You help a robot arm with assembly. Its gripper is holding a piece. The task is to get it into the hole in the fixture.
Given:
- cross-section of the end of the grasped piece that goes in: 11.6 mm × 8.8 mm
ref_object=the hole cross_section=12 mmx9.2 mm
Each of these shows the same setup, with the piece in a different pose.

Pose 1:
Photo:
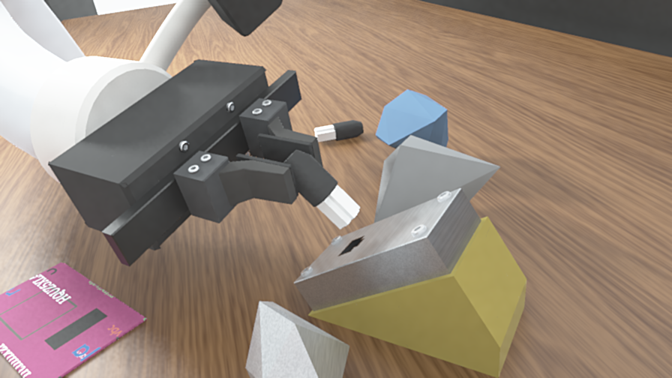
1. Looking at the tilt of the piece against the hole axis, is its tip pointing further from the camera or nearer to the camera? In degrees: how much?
0 degrees
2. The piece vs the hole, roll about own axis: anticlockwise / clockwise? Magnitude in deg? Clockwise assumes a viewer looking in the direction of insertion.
clockwise, 8 degrees
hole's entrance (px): (351, 245)
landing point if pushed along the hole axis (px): (362, 237)

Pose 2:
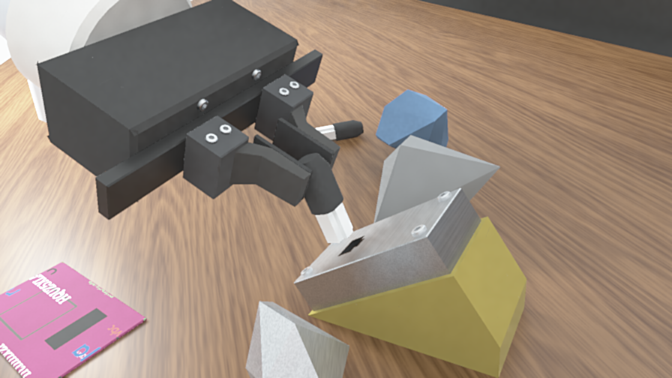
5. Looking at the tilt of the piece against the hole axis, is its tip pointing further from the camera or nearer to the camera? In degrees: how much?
further, 14 degrees
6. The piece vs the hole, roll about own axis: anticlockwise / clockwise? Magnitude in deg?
clockwise, 2 degrees
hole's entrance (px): (351, 245)
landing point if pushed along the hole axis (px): (349, 248)

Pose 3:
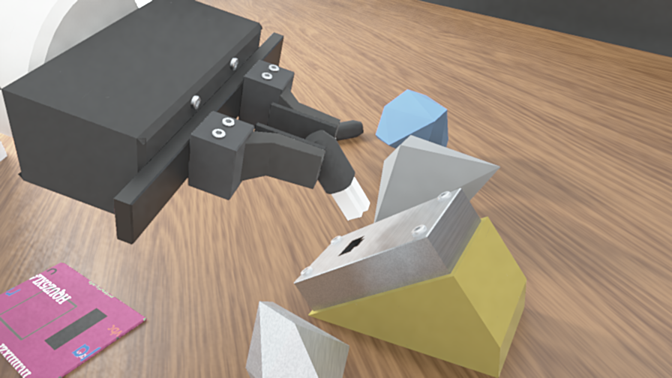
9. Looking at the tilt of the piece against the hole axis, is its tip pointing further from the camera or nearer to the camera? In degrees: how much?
further, 18 degrees
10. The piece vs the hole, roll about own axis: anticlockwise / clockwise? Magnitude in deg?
anticlockwise, 9 degrees
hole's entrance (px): (351, 245)
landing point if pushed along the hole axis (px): (374, 235)

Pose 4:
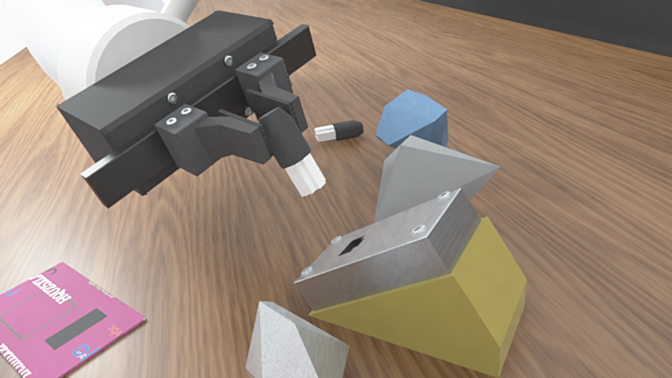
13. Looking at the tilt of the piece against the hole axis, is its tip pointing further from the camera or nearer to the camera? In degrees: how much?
further, 8 degrees
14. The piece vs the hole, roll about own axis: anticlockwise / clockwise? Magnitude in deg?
clockwise, 1 degree
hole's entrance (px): (351, 245)
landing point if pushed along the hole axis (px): (351, 243)

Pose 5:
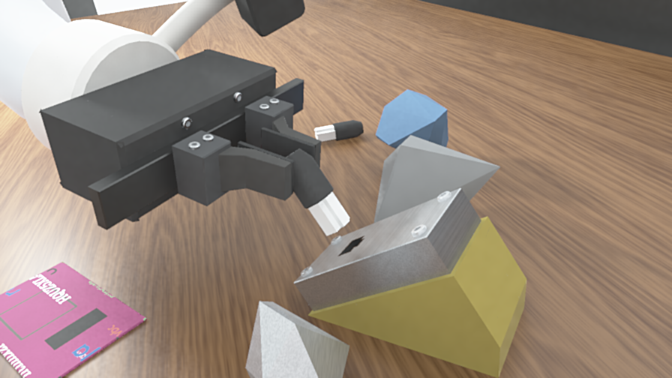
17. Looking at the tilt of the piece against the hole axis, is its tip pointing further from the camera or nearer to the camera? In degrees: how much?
0 degrees
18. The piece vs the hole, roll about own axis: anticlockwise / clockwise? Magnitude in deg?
0 degrees
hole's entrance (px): (351, 245)
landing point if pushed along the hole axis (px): (351, 245)
